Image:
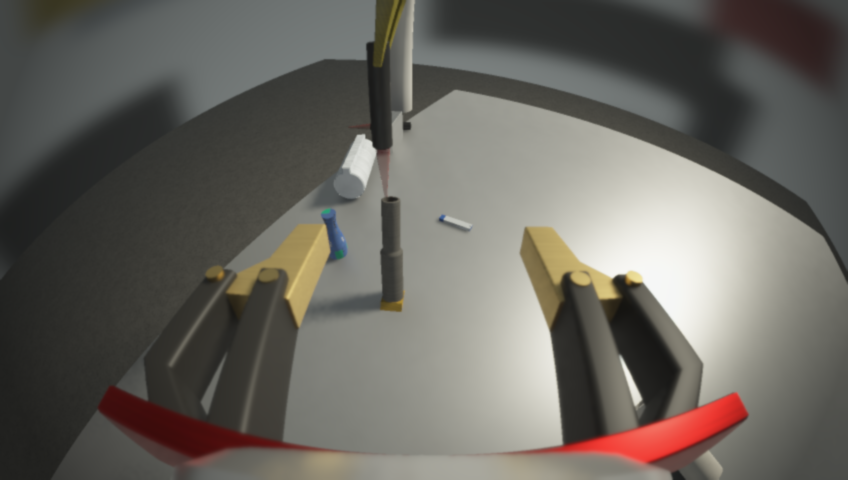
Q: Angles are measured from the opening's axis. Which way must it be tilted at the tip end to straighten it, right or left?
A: left

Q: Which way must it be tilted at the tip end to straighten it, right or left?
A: left

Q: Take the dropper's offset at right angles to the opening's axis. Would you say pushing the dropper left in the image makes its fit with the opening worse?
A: Yes

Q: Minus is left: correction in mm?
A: 3 mm

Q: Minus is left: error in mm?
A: -3 mm

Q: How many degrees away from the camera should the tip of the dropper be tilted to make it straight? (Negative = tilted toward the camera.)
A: -13°
